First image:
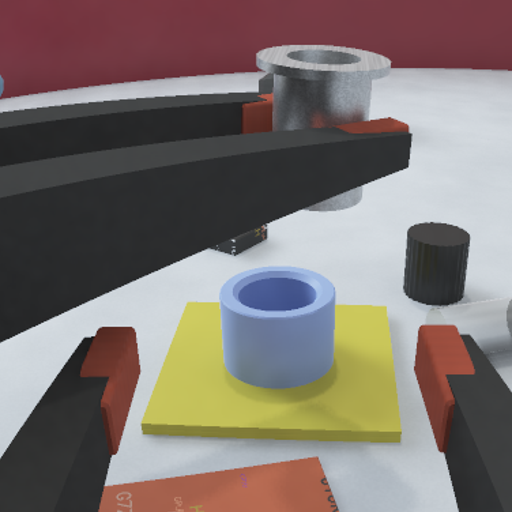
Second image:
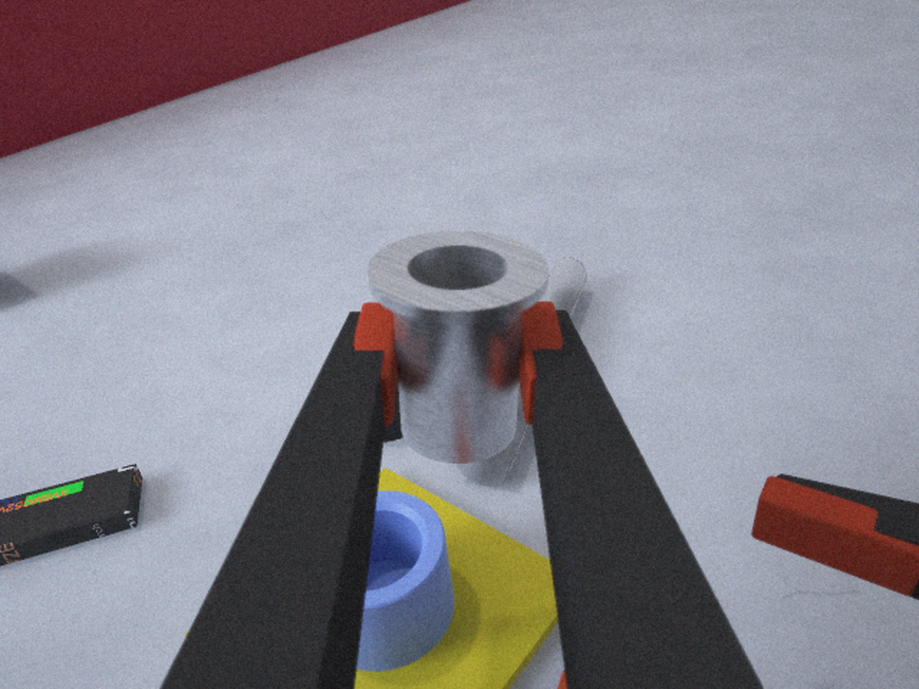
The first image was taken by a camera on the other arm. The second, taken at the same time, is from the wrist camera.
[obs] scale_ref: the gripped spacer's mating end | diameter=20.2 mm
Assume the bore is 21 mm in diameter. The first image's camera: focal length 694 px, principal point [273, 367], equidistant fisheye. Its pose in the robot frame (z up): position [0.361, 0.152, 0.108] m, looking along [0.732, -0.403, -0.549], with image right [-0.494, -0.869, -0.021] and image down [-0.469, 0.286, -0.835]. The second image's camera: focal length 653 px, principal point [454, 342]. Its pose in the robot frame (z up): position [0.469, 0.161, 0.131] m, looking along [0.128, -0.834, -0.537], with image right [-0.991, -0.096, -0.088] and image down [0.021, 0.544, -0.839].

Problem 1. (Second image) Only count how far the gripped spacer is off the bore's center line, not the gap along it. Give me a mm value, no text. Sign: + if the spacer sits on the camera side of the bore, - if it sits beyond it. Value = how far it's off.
7.5

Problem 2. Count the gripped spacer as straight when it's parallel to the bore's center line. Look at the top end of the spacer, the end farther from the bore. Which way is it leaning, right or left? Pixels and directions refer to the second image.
Right

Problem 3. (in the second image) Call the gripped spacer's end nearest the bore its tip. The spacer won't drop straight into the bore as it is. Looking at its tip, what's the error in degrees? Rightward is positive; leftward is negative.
-4.5°
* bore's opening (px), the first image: [277, 289]
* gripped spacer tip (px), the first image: [316, 192]
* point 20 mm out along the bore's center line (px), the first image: [275, 219]
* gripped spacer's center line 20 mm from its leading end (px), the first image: [321, 105]
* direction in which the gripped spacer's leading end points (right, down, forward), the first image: [-0.03, 0.80, 0.60]
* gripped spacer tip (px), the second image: [458, 423]
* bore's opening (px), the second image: [371, 543]
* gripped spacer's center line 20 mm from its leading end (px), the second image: [458, 326]
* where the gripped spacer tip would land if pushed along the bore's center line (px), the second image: [472, 551]
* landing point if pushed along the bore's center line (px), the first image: [315, 325]

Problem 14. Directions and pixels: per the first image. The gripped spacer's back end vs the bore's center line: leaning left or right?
right

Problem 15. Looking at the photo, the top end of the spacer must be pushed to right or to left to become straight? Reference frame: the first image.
left
